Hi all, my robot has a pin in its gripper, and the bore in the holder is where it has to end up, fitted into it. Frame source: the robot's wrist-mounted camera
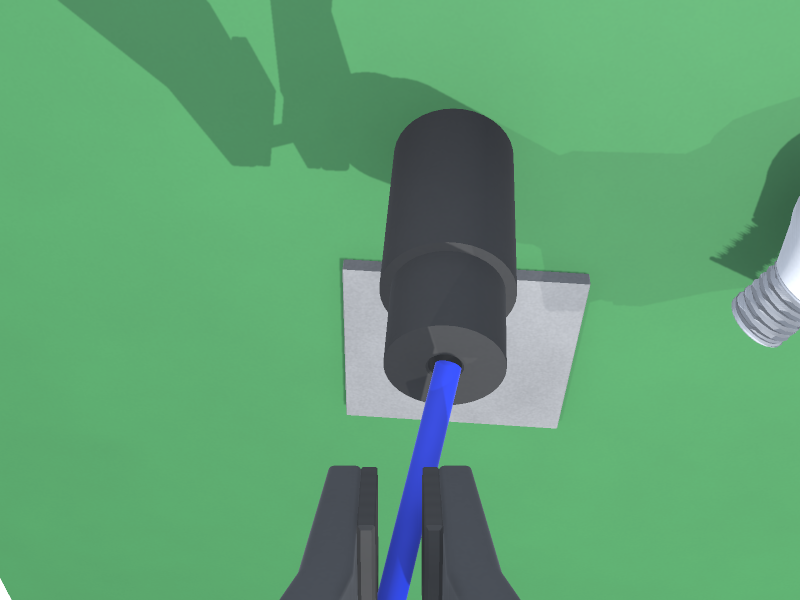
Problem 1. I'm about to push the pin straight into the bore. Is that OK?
Not yet. Tilt the pin's tail end 11° to the right and 18° toward the viewer, pivoting on its tip. Move the pin 1 mm to the left and 1 mm away from the viewer. Then guide it straight in.
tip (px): (448, 366)
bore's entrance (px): (444, 367)
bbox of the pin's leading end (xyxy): [435, 360, 461, 371]
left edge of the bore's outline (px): (427, 366)
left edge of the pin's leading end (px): (435, 363)
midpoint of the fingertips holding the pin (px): (399, 526)
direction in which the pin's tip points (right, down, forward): [0.24, -0.88, 0.42]

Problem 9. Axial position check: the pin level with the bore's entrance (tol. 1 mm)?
yes
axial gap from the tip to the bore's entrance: 1 mm
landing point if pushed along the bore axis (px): (448, 361)
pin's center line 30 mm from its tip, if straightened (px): (442, 528)
